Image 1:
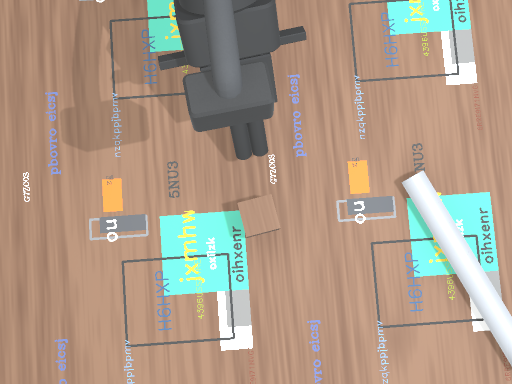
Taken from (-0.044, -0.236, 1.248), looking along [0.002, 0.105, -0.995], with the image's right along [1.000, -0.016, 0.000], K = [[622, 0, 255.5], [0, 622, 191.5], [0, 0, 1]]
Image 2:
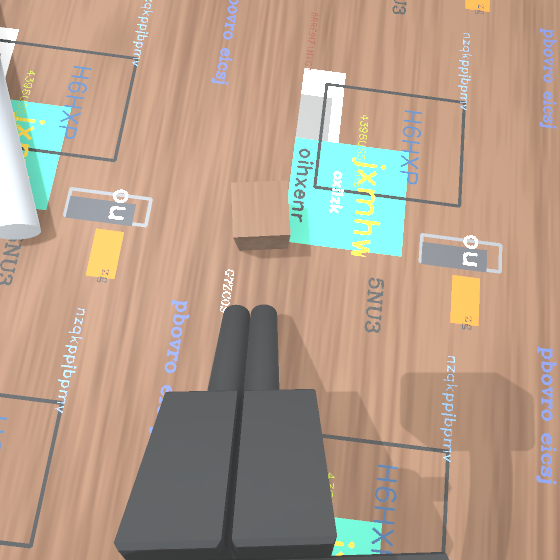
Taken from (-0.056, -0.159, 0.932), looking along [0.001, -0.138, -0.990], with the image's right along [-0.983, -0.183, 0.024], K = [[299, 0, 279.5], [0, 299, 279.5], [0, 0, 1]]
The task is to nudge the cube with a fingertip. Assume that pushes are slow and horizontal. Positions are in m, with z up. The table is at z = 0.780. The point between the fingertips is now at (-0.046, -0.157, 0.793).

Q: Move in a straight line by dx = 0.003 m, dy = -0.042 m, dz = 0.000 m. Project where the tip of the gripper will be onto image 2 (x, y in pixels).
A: (261, 233)

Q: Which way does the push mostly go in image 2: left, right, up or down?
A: up

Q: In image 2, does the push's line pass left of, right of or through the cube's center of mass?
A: Through it

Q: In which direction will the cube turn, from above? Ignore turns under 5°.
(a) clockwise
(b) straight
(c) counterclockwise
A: b

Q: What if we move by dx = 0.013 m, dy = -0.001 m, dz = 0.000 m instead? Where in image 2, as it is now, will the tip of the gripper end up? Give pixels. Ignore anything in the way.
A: (224, 313)
